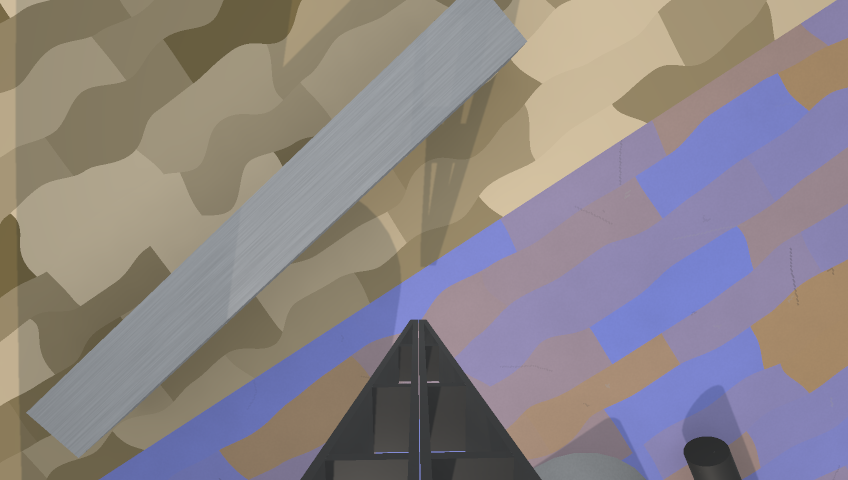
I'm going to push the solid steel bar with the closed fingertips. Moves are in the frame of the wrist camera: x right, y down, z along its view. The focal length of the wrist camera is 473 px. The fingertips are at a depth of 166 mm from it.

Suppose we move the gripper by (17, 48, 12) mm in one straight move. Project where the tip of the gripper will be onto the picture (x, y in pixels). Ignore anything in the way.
(464, 448)

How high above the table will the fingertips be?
12 mm

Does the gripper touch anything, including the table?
No
